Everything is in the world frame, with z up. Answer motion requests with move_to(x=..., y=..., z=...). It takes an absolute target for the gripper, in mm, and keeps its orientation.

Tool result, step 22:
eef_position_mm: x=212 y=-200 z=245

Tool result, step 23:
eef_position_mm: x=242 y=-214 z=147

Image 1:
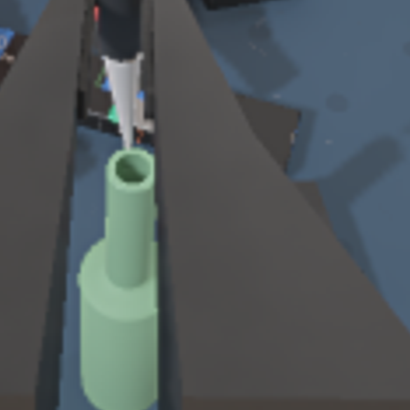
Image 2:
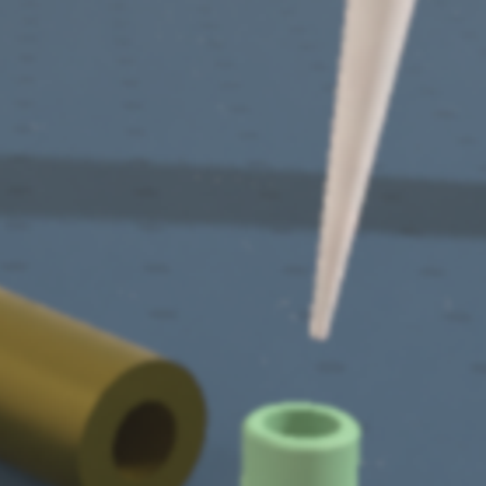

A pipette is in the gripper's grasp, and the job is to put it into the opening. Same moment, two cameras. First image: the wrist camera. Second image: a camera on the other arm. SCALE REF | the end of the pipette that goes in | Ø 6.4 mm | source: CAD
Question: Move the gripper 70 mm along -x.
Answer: move_to(x=172, y=-214, z=147)
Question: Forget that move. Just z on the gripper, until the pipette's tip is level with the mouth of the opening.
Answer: move_to(x=242, y=-214, z=139)
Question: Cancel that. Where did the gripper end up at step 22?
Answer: x=212 y=-200 z=245
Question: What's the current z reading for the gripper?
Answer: 147
